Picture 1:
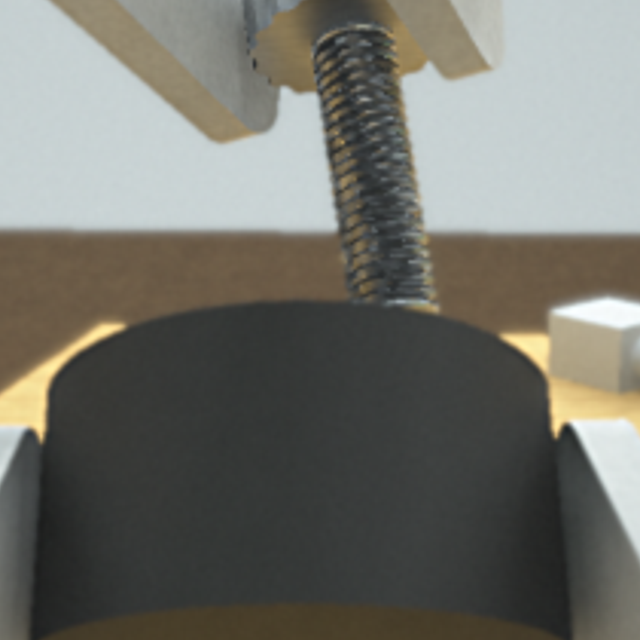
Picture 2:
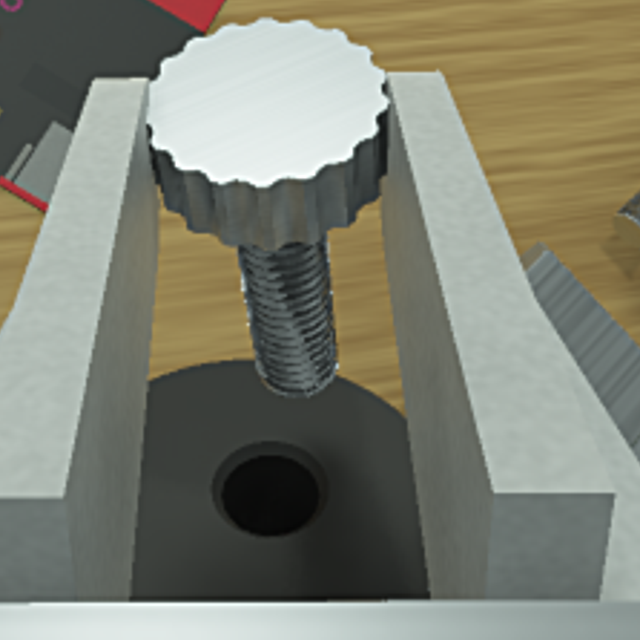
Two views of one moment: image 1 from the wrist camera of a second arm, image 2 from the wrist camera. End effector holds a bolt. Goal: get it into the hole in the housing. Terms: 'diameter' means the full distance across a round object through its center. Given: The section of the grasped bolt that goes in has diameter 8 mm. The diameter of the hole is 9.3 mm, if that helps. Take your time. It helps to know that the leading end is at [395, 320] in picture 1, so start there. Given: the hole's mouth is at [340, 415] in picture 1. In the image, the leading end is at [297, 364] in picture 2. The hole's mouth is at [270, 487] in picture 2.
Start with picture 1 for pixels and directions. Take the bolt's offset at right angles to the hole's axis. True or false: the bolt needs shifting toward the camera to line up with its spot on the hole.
True
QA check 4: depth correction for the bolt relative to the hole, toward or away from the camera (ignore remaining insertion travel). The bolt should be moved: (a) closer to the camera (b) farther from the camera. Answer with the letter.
a
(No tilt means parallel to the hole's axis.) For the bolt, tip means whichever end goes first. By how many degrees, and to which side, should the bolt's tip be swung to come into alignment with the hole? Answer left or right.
6 degrees, left
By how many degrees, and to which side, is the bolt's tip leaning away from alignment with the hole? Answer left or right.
6 degrees, right
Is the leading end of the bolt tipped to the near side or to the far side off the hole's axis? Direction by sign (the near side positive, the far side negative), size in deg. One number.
-7
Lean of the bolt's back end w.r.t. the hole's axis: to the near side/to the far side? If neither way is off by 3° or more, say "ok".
near side
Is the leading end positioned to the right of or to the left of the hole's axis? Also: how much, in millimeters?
4.9 mm right
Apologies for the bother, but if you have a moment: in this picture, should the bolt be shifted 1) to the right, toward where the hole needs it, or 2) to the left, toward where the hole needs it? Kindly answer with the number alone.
2
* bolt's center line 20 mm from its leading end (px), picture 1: [363, 113]
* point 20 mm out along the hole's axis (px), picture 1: [335, 200]
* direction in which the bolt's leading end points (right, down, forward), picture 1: [0.11, 0.95, -0.29]
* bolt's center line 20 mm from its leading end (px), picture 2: [279, 219]
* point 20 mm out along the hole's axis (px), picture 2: [261, 329]
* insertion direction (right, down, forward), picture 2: [0.06, 0.87, 0.49]
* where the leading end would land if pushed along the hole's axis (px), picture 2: [299, 440]
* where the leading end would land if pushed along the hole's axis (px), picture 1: [400, 431]
